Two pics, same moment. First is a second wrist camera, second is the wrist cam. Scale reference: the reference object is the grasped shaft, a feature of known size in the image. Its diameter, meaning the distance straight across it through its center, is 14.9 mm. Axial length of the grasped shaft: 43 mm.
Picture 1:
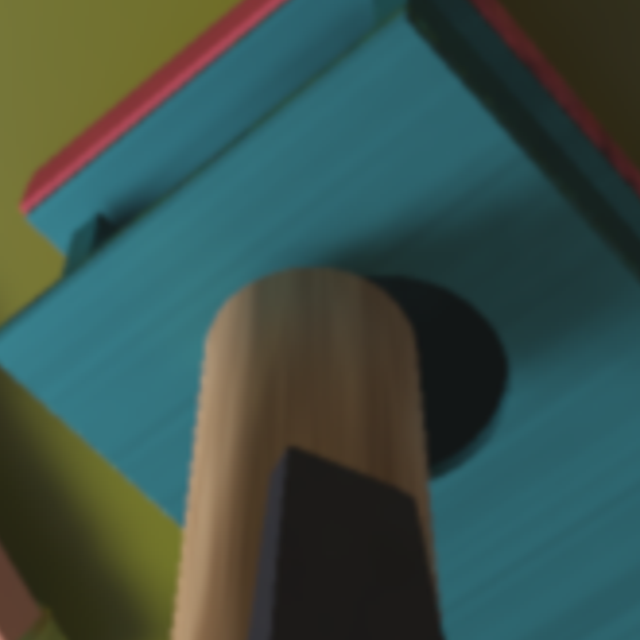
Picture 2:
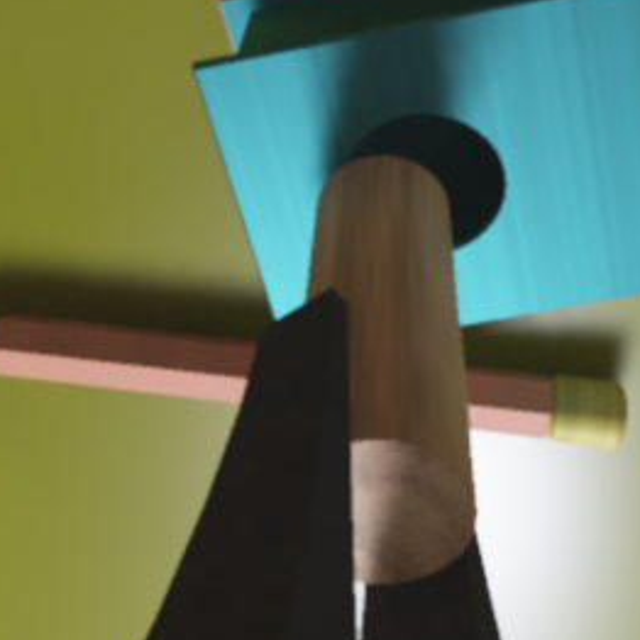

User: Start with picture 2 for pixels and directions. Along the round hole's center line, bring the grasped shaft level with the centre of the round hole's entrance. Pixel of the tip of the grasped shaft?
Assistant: (382, 213)

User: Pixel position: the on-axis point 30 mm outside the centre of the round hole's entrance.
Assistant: (433, 366)

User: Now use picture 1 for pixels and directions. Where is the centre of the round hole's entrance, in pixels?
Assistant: (382, 386)

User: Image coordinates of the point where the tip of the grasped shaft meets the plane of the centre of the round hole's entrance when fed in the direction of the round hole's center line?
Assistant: (310, 357)

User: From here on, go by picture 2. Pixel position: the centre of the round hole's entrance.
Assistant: (423, 187)

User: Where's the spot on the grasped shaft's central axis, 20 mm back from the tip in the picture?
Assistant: (381, 326)

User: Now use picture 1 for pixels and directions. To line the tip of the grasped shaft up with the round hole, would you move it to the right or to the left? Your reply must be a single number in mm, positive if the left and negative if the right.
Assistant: -5

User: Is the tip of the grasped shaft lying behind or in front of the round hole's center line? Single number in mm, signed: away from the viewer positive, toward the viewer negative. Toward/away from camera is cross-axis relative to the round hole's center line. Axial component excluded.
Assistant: -3

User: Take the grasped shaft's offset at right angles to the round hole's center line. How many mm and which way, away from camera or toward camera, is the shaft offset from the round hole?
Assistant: 3 mm toward the camera.

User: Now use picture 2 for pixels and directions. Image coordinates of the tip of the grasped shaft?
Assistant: (382, 214)

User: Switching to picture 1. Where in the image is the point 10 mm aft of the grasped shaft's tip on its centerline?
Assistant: (310, 441)

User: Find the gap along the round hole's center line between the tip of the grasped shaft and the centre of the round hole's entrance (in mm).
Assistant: 0

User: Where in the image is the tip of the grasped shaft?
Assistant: (310, 358)

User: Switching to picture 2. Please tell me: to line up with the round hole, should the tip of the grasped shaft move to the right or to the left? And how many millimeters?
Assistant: 5 mm right

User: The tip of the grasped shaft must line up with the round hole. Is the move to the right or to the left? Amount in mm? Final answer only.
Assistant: 5 mm right

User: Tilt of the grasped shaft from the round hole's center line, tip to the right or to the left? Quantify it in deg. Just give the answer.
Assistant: 0.0°
